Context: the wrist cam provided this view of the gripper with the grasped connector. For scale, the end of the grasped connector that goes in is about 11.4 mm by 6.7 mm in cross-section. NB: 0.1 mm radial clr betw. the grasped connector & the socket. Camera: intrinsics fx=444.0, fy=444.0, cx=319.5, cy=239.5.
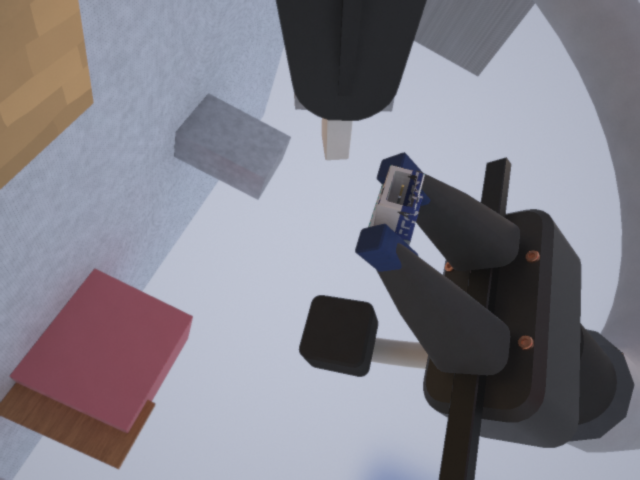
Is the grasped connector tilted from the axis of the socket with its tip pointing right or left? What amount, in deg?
left, 1°
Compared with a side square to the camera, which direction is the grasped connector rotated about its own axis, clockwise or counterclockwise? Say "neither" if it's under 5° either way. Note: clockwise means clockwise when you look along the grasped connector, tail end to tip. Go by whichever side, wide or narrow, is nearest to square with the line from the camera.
counterclockwise
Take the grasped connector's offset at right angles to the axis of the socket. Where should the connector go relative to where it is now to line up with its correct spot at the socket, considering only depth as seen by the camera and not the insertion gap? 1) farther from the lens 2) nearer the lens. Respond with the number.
2
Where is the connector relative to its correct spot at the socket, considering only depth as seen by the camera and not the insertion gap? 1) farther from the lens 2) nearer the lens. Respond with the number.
1
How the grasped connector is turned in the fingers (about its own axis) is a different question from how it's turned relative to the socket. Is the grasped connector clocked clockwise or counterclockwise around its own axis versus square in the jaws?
counterclockwise
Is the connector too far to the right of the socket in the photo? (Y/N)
N
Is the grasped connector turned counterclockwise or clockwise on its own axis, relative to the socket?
counterclockwise
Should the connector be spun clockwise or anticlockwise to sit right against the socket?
clockwise
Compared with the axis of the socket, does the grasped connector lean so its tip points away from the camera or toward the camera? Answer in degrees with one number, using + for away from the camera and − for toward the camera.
-3
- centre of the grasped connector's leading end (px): (334, 145)
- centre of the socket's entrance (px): (402, 188)
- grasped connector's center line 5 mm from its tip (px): (335, 132)
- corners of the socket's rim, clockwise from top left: (395, 170), (418, 176), (409, 207), (385, 200)
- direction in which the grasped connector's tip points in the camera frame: [-0.02, 0.55, 0.84]
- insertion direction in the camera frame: [0.00, 0.51, 0.86]
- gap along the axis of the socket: 6.3 mm
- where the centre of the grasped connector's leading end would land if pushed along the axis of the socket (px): (334, 160)
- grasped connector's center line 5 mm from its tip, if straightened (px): (335, 133)
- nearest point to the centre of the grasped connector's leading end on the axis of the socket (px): (405, 174)
